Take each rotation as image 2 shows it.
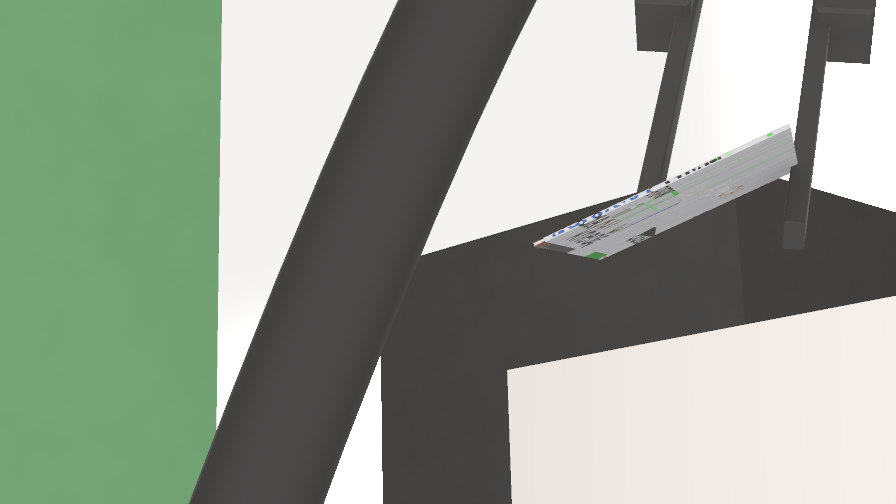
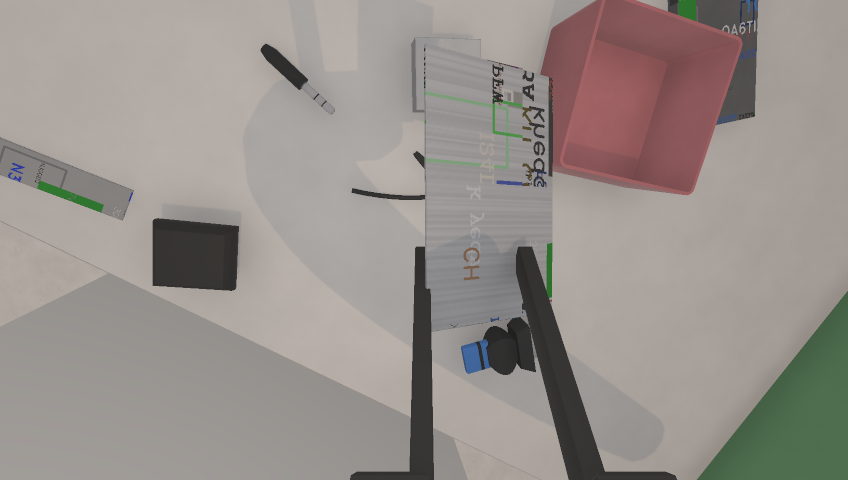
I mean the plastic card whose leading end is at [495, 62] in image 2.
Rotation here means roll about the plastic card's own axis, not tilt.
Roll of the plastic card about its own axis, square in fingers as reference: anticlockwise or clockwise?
clockwise

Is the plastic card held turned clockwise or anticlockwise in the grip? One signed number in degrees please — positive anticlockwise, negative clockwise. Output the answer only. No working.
-30

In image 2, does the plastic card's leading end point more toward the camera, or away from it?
away
